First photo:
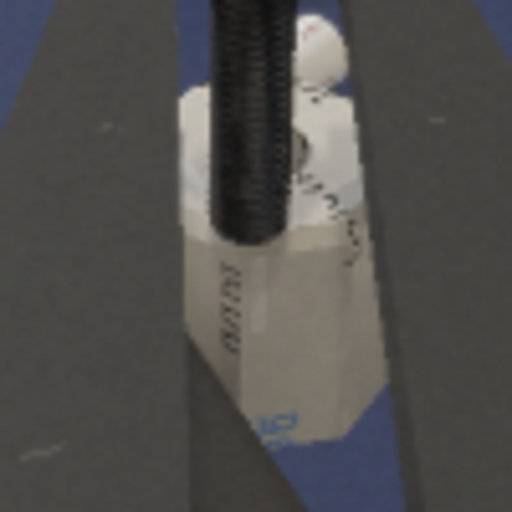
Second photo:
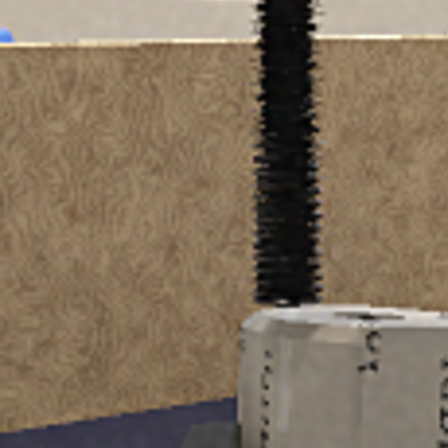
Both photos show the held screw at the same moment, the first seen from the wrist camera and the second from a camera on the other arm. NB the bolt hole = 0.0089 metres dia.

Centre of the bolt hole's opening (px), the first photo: (267, 148)
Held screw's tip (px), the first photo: (249, 218)
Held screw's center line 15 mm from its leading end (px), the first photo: (251, 103)
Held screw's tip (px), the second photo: (287, 301)
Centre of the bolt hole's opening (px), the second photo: (367, 316)
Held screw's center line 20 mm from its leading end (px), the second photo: (286, 111)
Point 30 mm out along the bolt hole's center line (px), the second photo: (380, 43)
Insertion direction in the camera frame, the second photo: [-0.04, 0.98, 0.22]
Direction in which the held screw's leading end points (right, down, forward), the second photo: [0.00, 0.96, 0.28]
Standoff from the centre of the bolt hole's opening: 2 mm
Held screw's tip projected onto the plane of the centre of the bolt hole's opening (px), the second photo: (286, 320)
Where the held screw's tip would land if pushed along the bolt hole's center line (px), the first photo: (248, 233)

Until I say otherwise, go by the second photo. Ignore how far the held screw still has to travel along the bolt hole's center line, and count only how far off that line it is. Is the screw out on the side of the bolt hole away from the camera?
No

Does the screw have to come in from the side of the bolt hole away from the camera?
No

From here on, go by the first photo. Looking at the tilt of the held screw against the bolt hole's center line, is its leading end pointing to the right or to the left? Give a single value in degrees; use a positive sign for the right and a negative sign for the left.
0
